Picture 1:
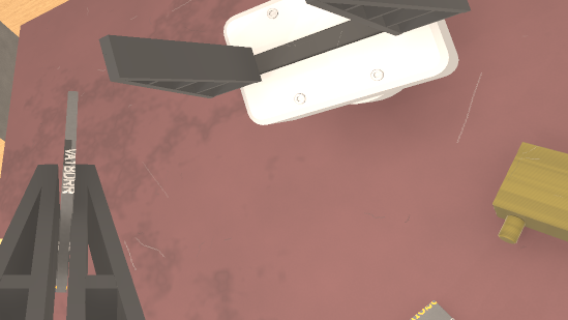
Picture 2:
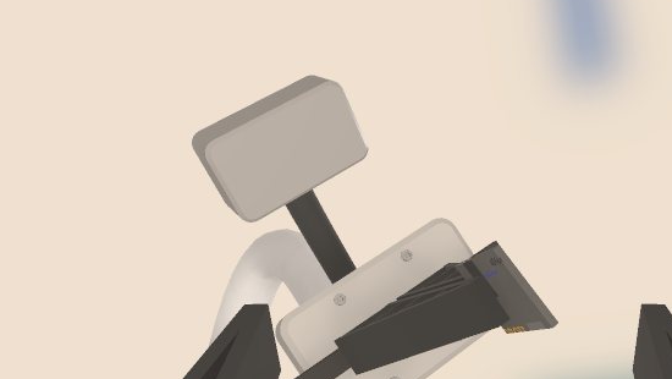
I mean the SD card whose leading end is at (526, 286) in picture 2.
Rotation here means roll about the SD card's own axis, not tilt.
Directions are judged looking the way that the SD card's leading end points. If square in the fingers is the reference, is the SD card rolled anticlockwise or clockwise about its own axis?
clockwise
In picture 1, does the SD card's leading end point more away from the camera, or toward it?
away
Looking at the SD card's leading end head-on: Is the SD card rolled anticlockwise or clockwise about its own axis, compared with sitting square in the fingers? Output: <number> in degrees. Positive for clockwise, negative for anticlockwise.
-4
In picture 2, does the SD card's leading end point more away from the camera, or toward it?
toward
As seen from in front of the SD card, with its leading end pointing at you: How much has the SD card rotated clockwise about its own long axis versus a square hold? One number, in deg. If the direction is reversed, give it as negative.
-4
